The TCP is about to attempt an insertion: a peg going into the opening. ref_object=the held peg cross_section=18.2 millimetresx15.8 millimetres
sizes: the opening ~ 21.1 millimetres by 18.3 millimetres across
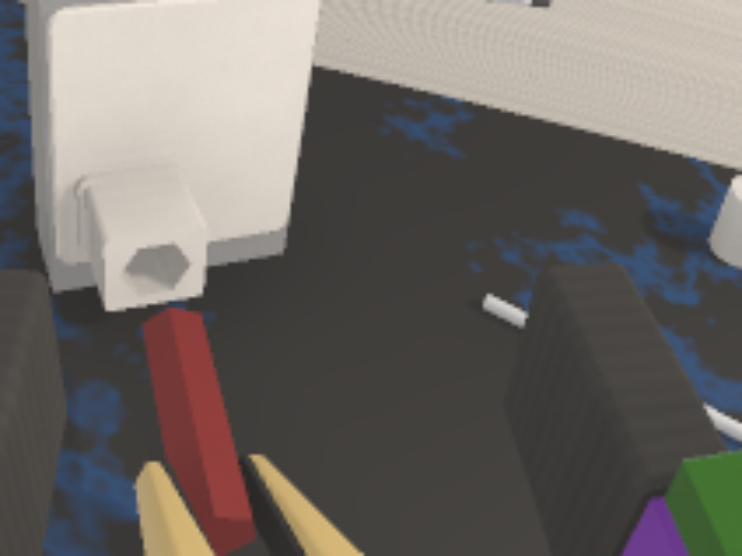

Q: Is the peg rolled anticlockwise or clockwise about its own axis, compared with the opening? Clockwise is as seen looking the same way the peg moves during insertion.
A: Clockwise
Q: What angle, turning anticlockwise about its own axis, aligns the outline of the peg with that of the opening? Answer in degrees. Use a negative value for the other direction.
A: 21
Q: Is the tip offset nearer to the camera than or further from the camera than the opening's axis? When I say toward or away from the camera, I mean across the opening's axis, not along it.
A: Further
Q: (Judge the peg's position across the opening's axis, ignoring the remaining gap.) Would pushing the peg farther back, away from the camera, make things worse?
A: Yes
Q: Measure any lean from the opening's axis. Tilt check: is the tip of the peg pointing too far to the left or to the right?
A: right
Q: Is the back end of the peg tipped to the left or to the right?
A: left
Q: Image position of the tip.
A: [173, 330]
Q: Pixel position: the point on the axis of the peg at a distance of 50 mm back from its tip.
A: [206, 483]
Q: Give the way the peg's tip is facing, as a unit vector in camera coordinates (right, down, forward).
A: [-0.19, -0.54, 0.82]
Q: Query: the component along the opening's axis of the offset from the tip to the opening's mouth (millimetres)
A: 21.4 mm
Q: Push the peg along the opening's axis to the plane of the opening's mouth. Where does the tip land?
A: [151, 277]
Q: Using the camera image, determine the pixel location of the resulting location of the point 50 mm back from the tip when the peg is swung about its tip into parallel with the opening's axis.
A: [236, 480]
